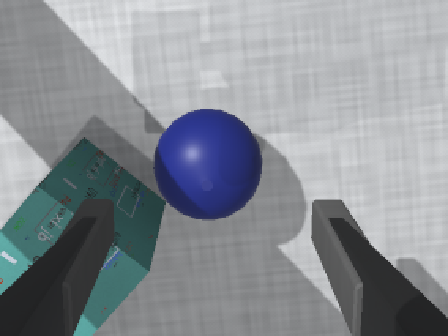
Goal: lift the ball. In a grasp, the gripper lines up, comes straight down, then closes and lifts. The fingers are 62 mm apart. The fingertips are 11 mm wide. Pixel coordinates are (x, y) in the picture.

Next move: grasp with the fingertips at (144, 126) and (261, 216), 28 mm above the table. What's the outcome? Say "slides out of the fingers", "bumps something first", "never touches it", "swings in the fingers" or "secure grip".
secure grip
